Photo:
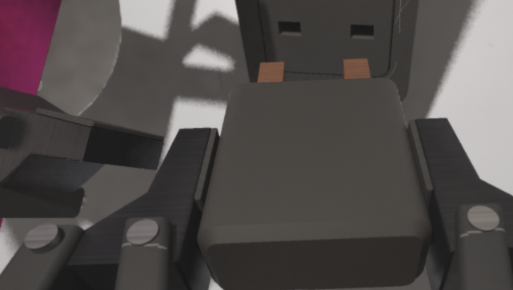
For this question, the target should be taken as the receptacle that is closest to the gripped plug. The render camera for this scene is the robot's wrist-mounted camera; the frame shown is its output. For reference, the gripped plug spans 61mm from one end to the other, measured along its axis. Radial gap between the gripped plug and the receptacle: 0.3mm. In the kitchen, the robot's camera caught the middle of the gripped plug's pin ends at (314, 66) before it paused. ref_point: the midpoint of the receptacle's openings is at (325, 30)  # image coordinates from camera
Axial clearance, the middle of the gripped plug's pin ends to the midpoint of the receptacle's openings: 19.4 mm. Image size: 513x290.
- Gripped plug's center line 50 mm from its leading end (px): (315, 213)
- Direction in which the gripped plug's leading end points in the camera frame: [-0.03, -0.69, 0.73]
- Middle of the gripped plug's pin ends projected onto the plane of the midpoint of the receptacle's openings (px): (325, 31)
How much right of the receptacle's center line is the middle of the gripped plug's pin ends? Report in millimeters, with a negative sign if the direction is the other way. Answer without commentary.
0
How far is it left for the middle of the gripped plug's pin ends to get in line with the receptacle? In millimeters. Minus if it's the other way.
0
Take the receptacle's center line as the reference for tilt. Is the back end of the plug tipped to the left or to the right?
right
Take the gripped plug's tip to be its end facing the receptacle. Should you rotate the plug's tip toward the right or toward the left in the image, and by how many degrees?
Toward the right, 10°
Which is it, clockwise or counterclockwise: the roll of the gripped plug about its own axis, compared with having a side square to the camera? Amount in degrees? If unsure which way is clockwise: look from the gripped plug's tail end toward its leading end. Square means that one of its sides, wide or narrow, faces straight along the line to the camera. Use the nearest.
Counterclockwise, 2°
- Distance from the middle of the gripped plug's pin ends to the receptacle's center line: 0 mm
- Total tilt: 10°
